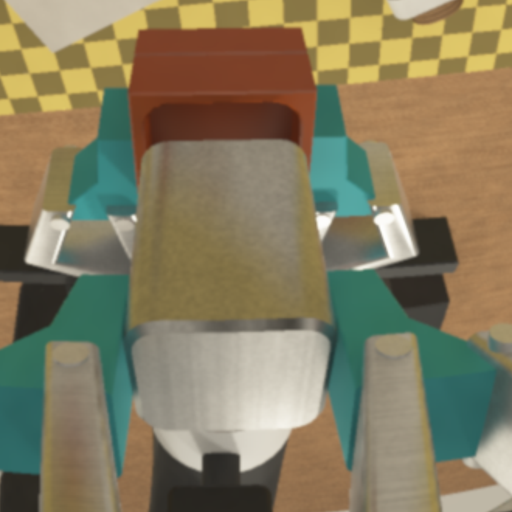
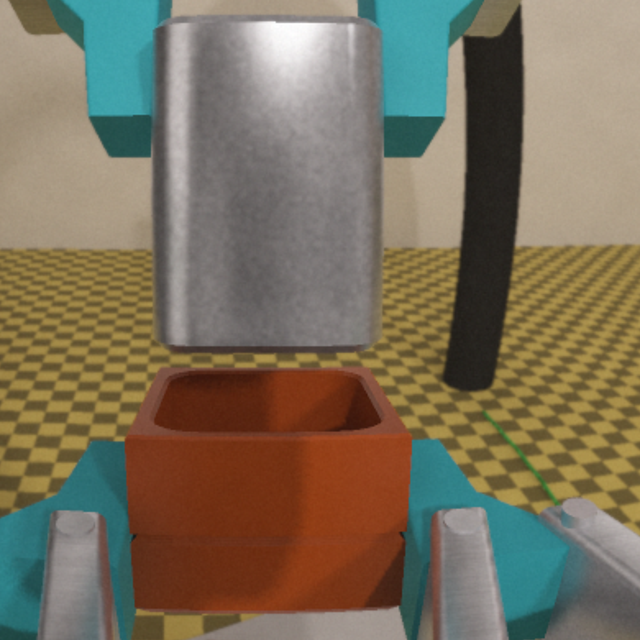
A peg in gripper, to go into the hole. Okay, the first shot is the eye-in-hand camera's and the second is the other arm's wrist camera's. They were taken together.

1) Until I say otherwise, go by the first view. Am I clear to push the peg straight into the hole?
Yes. It's lined up and straight, so slide it straight in.
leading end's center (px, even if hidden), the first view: (224, 198)
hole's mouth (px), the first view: (222, 166)
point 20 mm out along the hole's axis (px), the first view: (225, 239)
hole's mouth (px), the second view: (266, 396)
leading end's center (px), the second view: (266, 331)
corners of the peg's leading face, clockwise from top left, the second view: (179, 314), (349, 314), (377, 352), (158, 353)
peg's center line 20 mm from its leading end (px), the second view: (266, 187)
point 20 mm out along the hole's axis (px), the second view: (266, 255)
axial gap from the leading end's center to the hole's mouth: 0.0094 m
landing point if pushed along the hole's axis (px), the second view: (266, 396)
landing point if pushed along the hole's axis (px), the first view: (222, 166)
